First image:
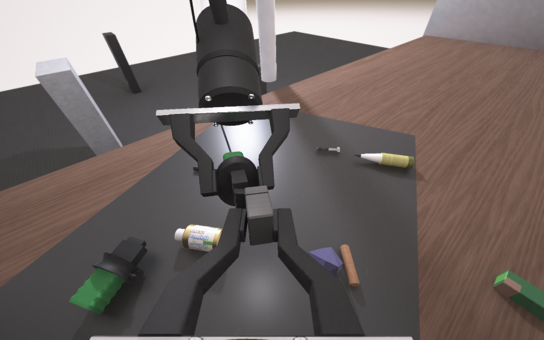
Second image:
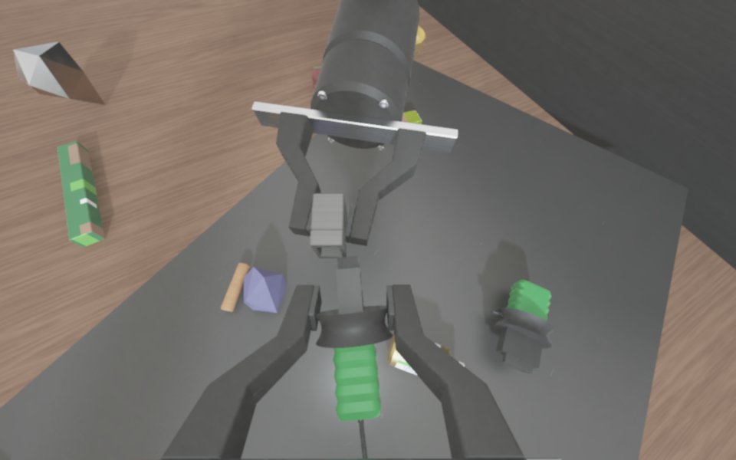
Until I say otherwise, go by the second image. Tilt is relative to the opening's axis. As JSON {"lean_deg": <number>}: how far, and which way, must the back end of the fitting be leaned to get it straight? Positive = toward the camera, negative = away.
{"lean_deg": 6.7}

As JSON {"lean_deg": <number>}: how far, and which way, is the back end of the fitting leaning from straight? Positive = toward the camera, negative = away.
{"lean_deg": -6.7}

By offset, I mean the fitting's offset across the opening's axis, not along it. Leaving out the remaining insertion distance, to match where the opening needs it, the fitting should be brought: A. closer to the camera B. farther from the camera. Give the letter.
A

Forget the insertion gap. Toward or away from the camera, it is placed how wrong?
Too far away from the camera

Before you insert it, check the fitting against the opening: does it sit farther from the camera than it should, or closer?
Farther

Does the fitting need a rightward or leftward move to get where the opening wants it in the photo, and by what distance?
Leftward, 9.7 mm

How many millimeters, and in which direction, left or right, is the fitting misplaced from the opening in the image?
9.7 mm, right

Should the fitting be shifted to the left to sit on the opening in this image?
Yes

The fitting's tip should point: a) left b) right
b

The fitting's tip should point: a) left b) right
b
